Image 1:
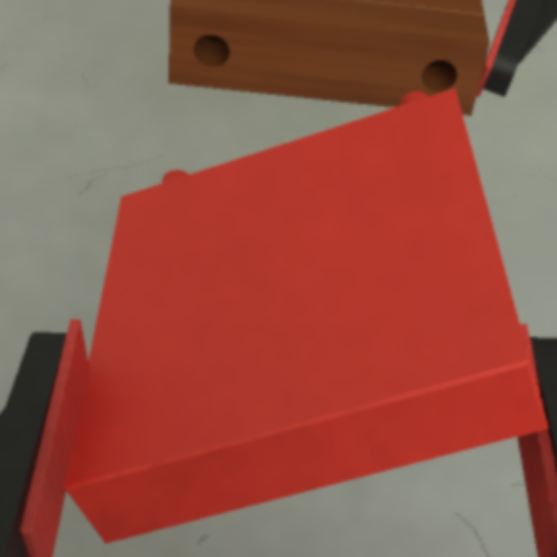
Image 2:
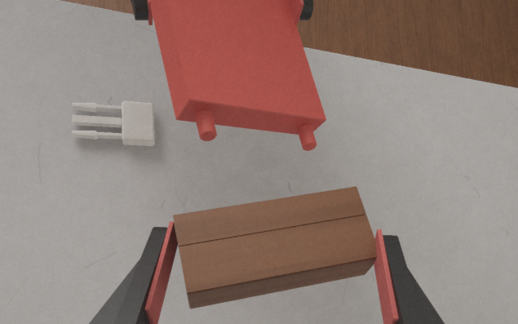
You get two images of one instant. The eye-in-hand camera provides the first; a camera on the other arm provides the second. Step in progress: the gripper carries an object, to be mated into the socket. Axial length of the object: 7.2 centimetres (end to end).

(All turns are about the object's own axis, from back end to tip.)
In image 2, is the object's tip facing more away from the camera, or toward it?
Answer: Toward

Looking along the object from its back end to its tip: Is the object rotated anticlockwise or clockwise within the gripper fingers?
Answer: Anticlockwise
